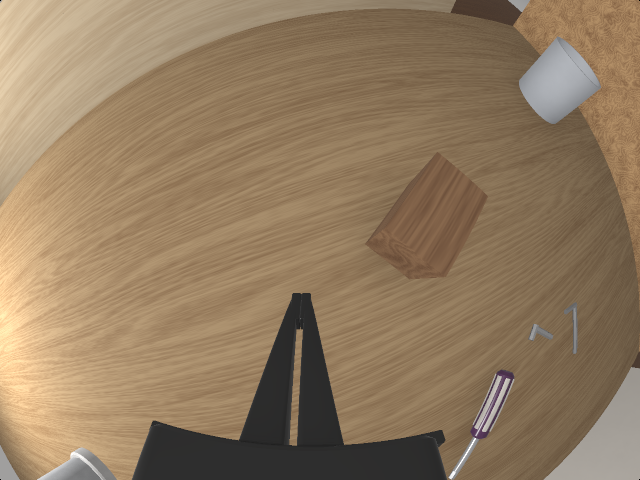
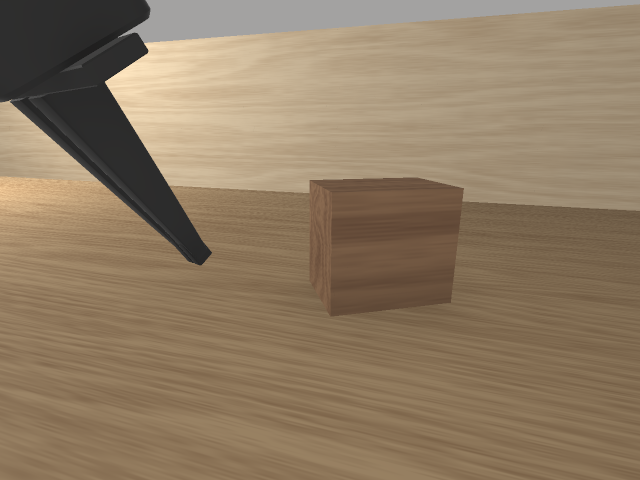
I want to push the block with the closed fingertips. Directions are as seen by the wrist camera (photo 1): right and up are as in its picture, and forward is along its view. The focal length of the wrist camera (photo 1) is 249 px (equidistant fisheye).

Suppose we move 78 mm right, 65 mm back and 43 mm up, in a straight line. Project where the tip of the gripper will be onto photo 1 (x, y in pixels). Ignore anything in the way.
(462, 232)

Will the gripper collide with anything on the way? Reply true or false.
false
